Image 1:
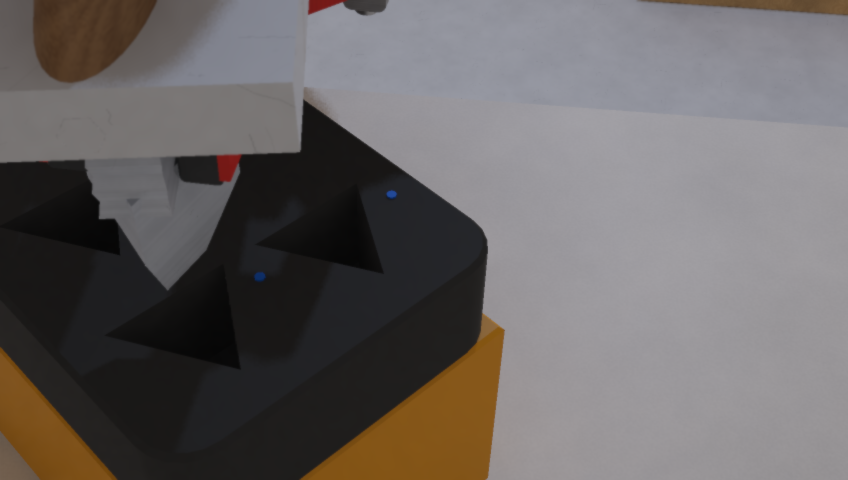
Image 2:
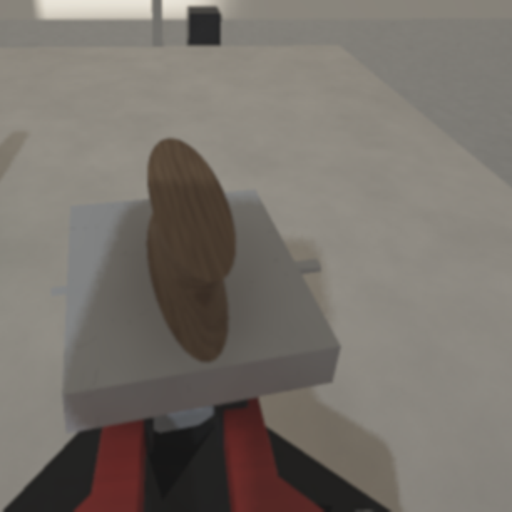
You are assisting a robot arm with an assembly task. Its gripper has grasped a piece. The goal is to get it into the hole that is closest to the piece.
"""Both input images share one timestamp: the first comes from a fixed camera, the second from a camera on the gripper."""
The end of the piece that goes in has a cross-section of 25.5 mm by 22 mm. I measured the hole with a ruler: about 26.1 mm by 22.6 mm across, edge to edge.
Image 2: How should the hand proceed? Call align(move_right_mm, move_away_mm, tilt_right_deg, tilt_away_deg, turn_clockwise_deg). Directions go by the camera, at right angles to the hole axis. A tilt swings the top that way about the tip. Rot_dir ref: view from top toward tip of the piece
align(-1.7, 1.3, -2, 2, -41)
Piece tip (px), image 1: [172, 263]
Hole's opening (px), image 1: [189, 321]
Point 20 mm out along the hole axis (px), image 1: [174, 242]
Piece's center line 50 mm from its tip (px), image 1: [114, 10]
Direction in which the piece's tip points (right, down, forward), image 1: [0.01, 0.73, 0.68]
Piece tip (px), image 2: [177, 417]
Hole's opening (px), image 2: [171, 443]
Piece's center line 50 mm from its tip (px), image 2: [183, 284]
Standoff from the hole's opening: 13.2 mm
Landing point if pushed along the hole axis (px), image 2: [177, 447]
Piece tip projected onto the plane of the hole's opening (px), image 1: [182, 314]
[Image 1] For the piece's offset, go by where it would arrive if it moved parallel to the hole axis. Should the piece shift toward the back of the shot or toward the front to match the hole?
Toward the front
